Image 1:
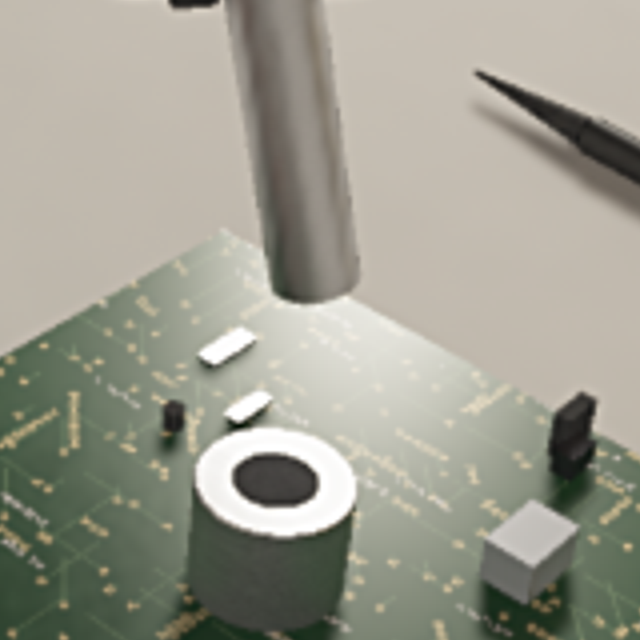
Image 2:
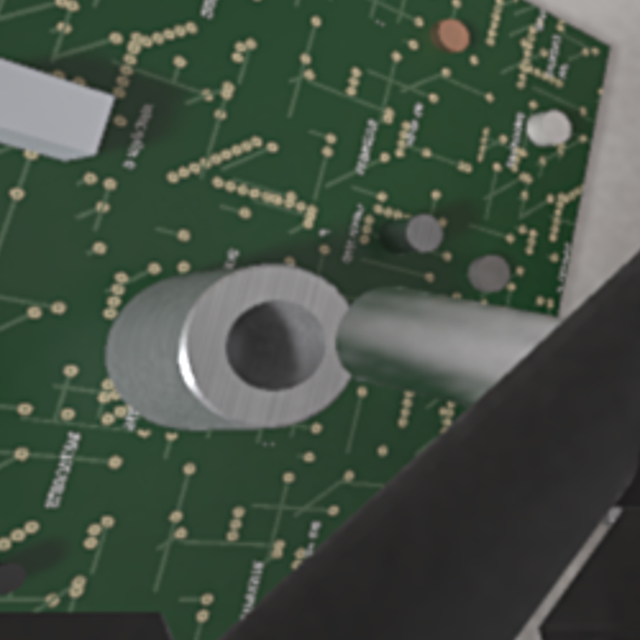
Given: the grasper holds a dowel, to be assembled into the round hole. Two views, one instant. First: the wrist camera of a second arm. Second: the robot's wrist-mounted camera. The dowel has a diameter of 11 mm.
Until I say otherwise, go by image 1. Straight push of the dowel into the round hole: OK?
No. Tilt the dowel's rear end 13° right, pivoting on its leading end. Shift the dowel 2.0 mm left and 4.4 mm to the near side. Then slide it straight in.
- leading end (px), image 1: (315, 279)
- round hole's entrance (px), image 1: (275, 480)
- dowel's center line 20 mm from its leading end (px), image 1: (293, 133)
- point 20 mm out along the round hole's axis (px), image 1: (290, 351)
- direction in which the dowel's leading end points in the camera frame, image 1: [0.15, 0.85, 0.51]
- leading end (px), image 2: (384, 334)
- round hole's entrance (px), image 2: (277, 345)
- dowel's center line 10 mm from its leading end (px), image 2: (450, 348)
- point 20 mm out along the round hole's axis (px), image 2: (381, 338)
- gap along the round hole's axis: 27.8 mm
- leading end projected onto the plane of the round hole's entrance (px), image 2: (234, 345)
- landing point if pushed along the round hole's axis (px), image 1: (294, 459)
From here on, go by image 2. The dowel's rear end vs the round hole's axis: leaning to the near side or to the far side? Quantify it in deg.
far side, 4°
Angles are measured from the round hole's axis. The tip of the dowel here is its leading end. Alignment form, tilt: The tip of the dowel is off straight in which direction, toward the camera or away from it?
The tip is off straight by 4° toward the camera.
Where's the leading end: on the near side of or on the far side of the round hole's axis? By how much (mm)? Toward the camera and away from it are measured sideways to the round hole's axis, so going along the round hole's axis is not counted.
near side, 4.8 mm
